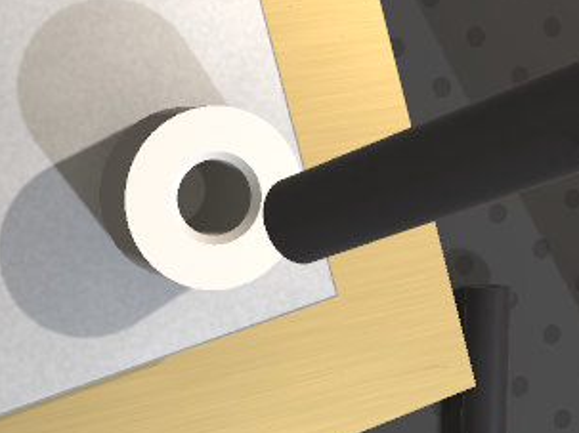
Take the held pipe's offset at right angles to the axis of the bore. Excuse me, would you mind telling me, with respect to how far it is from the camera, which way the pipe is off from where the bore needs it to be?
Too near the camera

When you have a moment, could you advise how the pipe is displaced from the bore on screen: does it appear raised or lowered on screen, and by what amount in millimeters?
Lowered, 0.9 mm

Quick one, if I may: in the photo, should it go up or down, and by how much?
Up, 0.9 mm

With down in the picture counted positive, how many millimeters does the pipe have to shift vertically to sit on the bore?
-0.9 mm

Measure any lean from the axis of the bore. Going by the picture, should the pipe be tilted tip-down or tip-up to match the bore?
tip-up

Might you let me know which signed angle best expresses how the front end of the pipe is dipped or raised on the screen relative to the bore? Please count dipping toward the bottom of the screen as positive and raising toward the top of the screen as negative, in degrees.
+21°

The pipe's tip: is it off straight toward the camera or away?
Toward, by 19°.

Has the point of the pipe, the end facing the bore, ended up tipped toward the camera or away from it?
Toward the camera

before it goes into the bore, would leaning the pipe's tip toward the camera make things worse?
yes
